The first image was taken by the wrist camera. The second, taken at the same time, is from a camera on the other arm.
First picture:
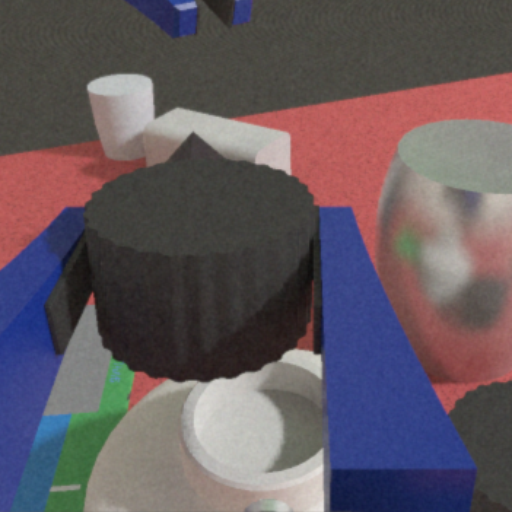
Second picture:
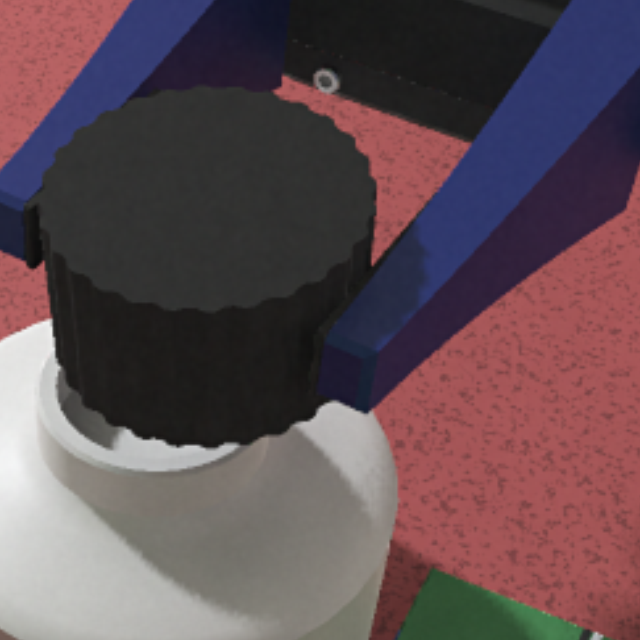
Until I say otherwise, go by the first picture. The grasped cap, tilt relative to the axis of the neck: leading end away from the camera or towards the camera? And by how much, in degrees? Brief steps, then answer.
If it were straight, the grasped cap would be seen about 51° from end-on
It's seen about 56° from end-on
Its rear end leans 56 - 51 = 5° away from the camera, so its leading end points towards the camera
So: 5° towards

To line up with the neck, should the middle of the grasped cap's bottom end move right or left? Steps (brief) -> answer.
Leading end at [207, 312], neck at [265, 411]
Gap along the axis ≈ 22.5 mm
Pushed straight on, it lands at [214, 391]
Its miss has a component of 49.9 px left
Scale that way ≈ 4.59 px/mm
Offset = 49.9 / 4.59 = 10.9 mm
So: Right

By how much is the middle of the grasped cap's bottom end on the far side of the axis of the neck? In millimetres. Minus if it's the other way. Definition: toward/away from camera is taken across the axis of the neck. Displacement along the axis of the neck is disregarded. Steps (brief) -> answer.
The first picture: leading end at [207, 312], neck at [265, 411]
The second picture: leading end at [206, 330], neck at [153, 386]
Let g be the gap along the axis, d the offset away from the first picture's camera, and s the offset to the right in the first picture
s ≈ -10.9 mm
In the first picture it looks 20.3 mm out along the axis: 0.68 g + 0.73 d + 0.04 s = 20.3
In the second picture it looks 8.1 mm out along the axis: 0.71 g - 0.65 d + 0.27 s = 8.1
Solving: g = 22.4 mm, d = 7.5 mm
So: 7.5
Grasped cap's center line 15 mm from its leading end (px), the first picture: [204, 249]
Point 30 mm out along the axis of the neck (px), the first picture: [261, 301]
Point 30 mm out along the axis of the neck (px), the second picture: [159, 237]
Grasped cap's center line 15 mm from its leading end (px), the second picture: [205, 253]
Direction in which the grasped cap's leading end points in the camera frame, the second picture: [0.10, 0.63, 0.77]
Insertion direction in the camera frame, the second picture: [0.03, 0.67, 0.74]
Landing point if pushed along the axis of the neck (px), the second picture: [198, 439]

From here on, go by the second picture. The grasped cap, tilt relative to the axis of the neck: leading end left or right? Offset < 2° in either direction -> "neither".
Right

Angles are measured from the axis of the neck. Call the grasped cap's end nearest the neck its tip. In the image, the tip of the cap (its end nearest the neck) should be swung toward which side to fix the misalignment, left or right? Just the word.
left

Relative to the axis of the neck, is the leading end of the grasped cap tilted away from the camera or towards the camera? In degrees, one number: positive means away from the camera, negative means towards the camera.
4

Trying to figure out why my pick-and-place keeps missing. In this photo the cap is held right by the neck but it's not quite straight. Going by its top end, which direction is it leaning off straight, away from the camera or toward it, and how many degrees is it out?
Toward the camera, 4°
